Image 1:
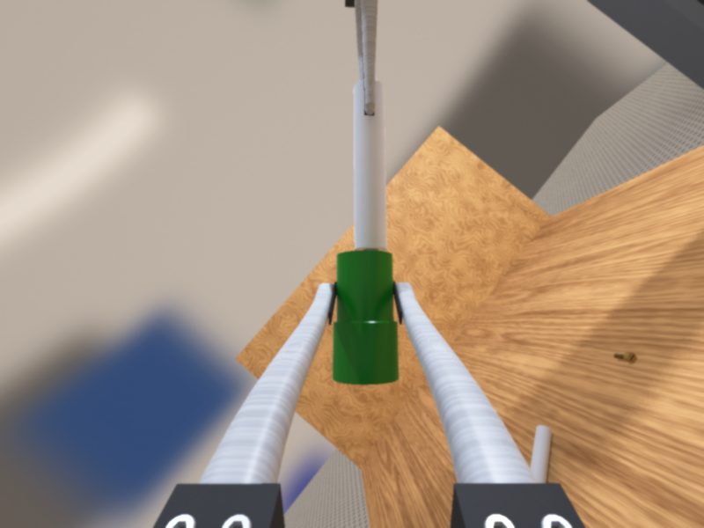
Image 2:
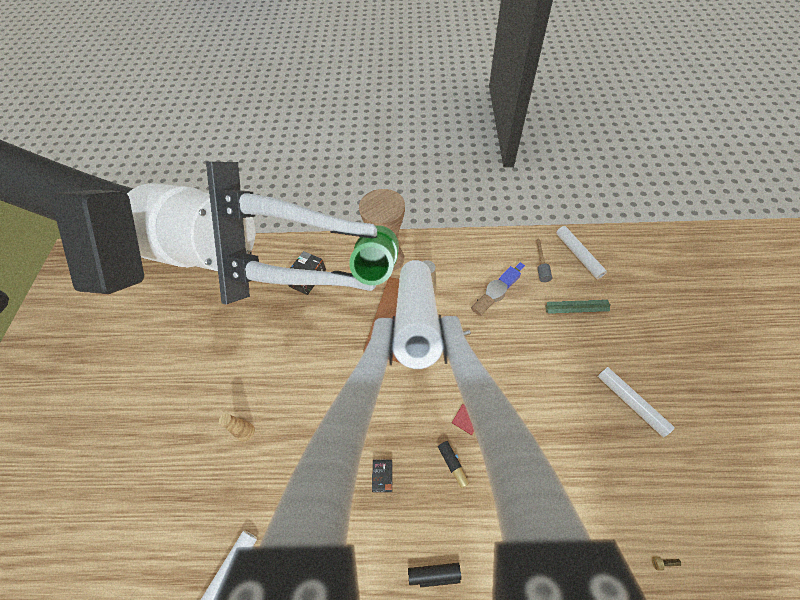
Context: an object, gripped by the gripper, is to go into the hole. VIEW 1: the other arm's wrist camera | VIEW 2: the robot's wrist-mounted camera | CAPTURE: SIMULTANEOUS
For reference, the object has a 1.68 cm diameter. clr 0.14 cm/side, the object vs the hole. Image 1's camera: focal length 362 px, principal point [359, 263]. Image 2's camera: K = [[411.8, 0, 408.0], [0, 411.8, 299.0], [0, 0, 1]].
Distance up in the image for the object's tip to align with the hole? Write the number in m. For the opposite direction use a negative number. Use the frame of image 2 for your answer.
0.0043

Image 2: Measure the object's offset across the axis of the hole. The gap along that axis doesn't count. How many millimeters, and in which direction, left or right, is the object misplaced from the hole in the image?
24.6 mm, right

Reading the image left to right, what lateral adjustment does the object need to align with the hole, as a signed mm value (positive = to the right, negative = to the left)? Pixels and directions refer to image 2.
-24.6 mm
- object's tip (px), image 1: [370, 249]
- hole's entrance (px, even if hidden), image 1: [364, 255]
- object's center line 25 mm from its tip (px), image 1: [370, 202]
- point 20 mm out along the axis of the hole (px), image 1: [364, 211]
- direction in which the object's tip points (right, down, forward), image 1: [0.01, 0.99, -0.16]
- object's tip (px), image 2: [415, 275]
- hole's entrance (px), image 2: [371, 264]
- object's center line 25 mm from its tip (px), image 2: [415, 288]
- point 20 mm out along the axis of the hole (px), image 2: [367, 273]
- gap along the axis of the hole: 0.0074 m
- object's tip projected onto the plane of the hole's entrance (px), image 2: [415, 271]
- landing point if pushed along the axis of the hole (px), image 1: [371, 264]

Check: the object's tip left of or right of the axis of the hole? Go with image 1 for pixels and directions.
right

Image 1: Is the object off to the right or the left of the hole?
It's off to the right.
